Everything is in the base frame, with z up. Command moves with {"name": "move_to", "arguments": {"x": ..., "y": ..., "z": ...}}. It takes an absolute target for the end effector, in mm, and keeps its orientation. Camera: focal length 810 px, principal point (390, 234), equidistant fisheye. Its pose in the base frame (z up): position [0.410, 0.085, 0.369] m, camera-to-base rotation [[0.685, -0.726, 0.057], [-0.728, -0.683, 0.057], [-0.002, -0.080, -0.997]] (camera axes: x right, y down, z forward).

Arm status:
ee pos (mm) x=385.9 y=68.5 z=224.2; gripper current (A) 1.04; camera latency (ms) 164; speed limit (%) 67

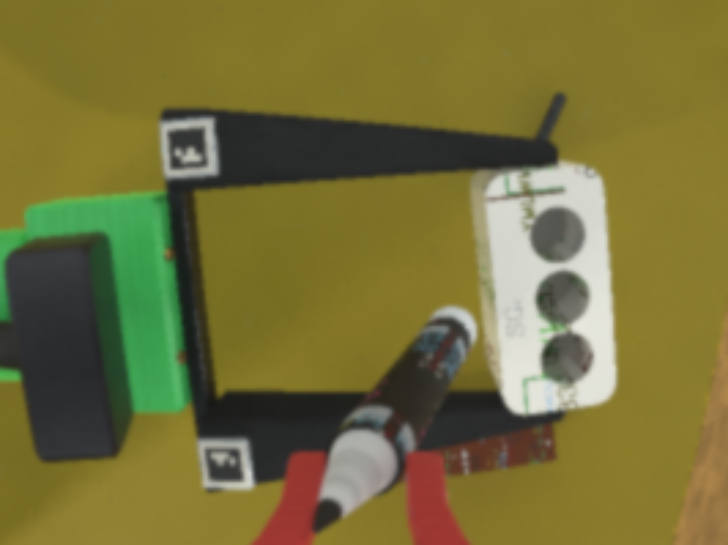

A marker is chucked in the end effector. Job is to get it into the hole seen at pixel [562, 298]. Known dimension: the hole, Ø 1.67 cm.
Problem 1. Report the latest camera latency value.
164 ms
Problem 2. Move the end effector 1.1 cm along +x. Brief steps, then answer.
Now at x=385.9 y=68.5 z=224.2
Move by x=11.0 y=0.0 z=0.0
x: 385.9 + 11.0 = 396.9
y: 68.5 + 0.0 = 68.5
z: 224.2 + 0.0 = 224.2
Answer: {"name": "move_to", "arguments": {"x": 396.9, "y": 68.5, "z": 224.2}}
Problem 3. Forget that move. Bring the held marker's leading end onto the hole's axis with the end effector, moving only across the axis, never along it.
{"name": "move_to", "arguments": {"x": 414.5, "y": 50.7, "z": 225.7}}
